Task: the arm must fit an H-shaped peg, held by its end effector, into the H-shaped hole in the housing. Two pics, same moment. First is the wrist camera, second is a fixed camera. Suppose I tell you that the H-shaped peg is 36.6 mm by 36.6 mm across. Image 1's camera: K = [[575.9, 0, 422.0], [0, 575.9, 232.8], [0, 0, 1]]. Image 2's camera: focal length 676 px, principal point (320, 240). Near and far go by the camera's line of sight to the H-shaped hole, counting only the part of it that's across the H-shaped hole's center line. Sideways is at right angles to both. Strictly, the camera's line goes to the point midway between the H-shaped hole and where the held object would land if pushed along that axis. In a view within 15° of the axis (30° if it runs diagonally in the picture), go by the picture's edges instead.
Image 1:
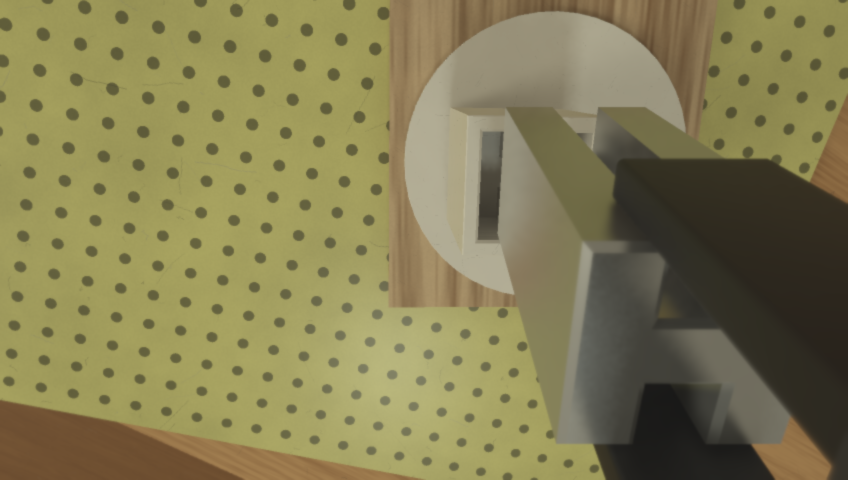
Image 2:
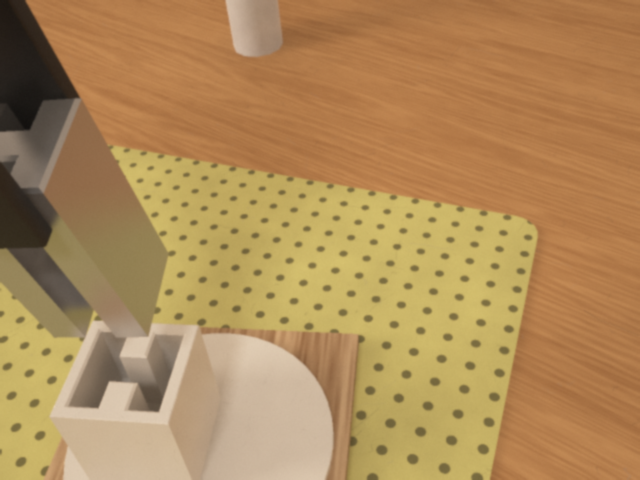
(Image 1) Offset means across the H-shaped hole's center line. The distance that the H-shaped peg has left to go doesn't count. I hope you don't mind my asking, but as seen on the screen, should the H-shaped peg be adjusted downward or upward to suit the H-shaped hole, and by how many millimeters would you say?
Downward, 9.1 mm
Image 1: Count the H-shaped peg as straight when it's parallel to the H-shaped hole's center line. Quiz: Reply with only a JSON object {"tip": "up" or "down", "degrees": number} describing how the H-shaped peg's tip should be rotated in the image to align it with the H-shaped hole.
{"tip": "down", "degrees": 10}
